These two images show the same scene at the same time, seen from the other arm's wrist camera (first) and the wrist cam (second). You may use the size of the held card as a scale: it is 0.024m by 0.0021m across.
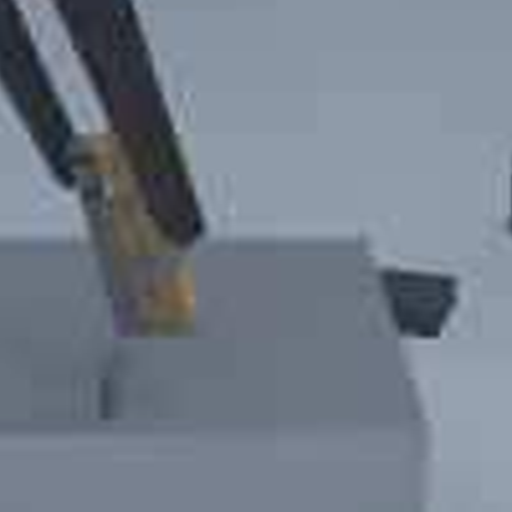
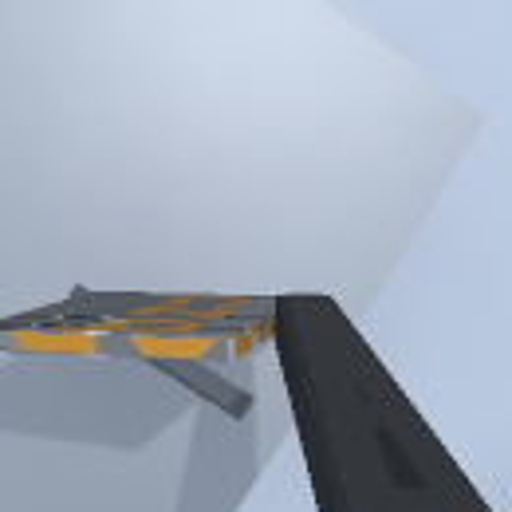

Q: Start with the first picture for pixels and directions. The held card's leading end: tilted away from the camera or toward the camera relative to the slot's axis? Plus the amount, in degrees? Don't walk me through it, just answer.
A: toward, 15 degrees

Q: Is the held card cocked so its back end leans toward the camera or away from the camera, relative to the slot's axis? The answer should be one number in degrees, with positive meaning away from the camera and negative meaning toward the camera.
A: 15

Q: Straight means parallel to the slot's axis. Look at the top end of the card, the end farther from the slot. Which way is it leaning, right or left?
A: Left

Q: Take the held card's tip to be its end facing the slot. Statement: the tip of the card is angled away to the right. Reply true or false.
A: true

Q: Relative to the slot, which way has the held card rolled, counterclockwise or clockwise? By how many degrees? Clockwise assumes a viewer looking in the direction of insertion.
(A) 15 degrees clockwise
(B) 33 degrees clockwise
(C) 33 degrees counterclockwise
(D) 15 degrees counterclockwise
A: C
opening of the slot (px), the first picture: (113, 380)
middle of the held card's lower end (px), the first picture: (159, 334)
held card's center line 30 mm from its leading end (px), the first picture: (107, 143)
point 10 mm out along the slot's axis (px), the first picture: (111, 320)
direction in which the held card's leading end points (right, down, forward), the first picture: [0.25, 0.97, 0.06]
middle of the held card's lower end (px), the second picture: (196, 302)
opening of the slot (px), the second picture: (159, 352)
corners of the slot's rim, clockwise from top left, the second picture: (77, 284), (254, 398), (240, 420), (63, 306)
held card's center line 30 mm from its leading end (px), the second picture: (105, 340)
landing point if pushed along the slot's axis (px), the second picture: (192, 301)
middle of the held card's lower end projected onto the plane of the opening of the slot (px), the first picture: (160, 380)

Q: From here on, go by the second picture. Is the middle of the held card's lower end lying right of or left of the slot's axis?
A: right

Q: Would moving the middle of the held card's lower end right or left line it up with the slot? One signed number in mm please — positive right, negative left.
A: -3.8
